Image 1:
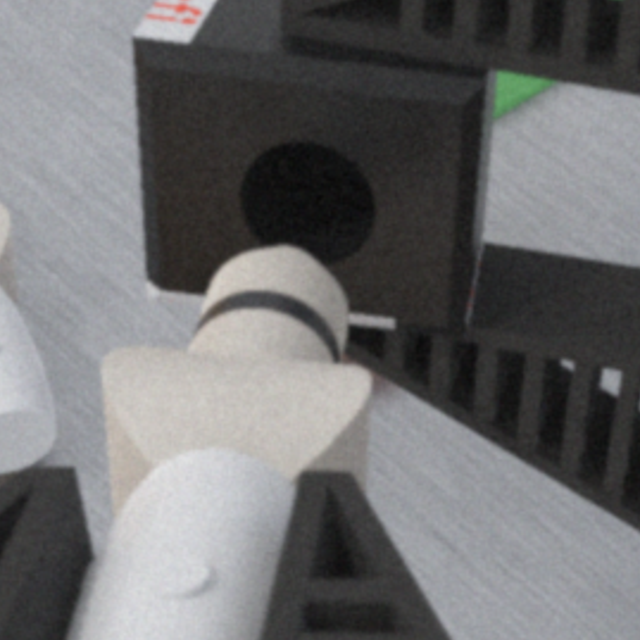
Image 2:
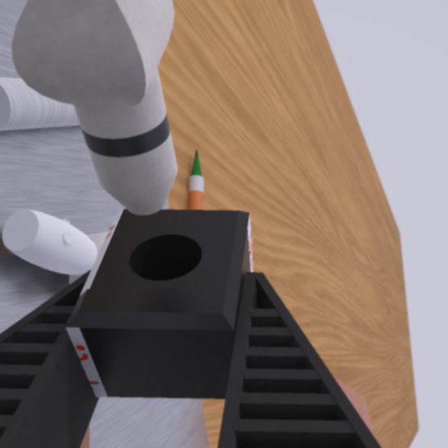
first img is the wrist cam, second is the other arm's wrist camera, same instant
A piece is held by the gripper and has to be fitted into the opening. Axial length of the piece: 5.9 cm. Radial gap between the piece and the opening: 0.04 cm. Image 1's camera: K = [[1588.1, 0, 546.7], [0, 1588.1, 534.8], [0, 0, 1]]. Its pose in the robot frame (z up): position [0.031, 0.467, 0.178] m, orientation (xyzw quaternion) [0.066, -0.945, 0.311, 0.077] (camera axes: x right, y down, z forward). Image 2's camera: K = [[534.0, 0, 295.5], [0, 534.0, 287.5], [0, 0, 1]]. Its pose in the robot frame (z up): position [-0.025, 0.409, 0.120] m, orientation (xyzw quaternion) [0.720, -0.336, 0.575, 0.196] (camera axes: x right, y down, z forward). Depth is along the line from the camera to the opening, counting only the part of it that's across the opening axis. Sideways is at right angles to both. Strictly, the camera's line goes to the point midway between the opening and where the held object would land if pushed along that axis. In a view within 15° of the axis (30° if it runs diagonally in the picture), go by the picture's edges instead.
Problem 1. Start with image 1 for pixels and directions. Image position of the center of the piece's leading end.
(287, 277)

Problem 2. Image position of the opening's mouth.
(307, 205)

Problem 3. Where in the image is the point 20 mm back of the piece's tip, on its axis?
(253, 404)

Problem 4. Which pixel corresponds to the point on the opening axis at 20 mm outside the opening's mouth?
(266, 312)

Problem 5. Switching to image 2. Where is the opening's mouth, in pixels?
(166, 256)

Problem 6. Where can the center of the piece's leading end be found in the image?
(146, 203)

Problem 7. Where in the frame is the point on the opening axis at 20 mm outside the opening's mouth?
(144, 156)

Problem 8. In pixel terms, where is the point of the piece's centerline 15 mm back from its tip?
(124, 119)

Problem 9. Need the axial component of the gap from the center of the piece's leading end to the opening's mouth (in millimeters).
11.5

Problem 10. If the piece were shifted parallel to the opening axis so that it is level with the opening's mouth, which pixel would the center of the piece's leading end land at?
(158, 257)

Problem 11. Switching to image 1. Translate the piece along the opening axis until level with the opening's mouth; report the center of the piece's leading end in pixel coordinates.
(310, 218)

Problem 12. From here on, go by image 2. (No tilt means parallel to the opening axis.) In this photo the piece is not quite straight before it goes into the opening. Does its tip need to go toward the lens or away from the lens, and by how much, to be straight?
Toward the lens, 3°

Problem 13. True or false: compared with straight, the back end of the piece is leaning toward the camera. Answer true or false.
true

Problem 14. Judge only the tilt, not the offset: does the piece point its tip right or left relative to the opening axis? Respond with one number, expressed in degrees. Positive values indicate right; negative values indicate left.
2
